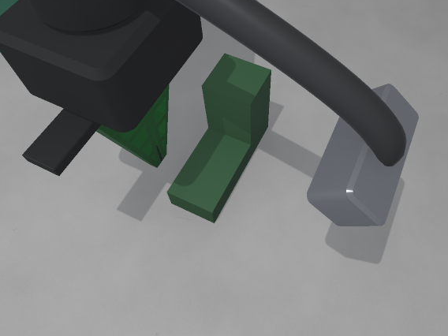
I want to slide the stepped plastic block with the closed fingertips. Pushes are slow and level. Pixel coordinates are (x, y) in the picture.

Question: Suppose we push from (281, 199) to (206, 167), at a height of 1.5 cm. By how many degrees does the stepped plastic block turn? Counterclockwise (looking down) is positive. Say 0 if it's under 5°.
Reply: -26
